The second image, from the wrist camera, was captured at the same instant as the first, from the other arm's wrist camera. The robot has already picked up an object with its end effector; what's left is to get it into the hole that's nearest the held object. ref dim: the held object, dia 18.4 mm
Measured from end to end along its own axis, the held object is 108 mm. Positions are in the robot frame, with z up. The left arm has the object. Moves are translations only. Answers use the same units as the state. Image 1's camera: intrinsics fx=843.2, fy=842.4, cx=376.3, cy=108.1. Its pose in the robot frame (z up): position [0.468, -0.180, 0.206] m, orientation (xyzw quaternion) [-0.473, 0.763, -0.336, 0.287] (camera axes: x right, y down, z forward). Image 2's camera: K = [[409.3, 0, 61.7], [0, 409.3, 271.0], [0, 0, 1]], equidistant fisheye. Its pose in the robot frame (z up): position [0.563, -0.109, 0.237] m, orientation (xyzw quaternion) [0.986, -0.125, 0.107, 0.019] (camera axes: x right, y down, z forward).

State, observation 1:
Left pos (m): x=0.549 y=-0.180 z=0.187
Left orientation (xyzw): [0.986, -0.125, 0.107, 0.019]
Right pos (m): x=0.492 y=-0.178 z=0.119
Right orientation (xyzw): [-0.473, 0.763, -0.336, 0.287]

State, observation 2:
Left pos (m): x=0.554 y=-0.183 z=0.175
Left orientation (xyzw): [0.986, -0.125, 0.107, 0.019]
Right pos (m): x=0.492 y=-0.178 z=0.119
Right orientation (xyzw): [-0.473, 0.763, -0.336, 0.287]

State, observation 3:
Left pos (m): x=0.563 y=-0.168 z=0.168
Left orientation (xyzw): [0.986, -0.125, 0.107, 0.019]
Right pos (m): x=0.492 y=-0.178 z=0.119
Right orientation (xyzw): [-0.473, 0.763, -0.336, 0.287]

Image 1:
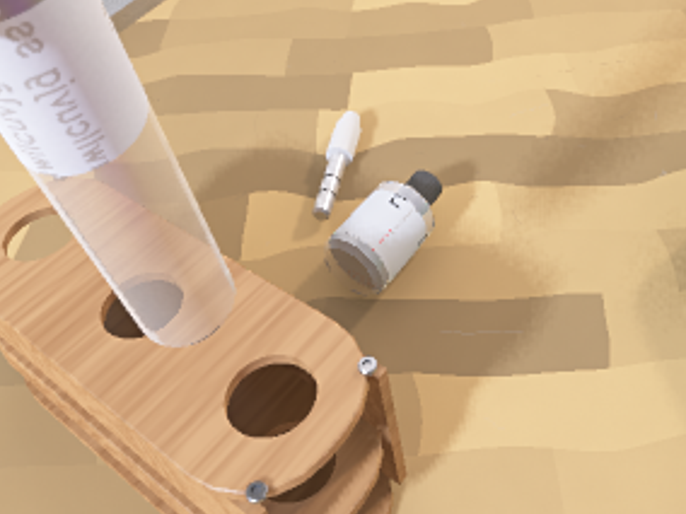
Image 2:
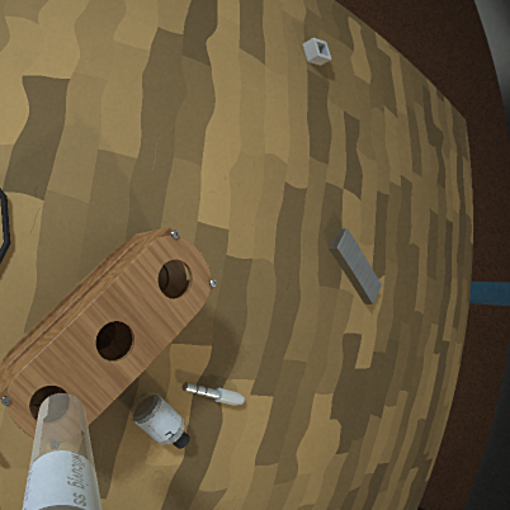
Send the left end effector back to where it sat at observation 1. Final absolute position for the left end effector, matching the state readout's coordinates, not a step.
x=0.549 y=-0.180 z=0.187
